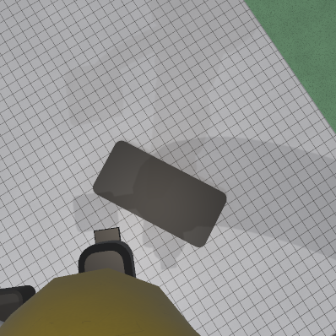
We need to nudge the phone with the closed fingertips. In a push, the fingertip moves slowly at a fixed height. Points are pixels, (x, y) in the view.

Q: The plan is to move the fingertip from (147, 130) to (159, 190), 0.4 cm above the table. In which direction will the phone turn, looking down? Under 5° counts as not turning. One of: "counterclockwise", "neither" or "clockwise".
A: counterclockwise
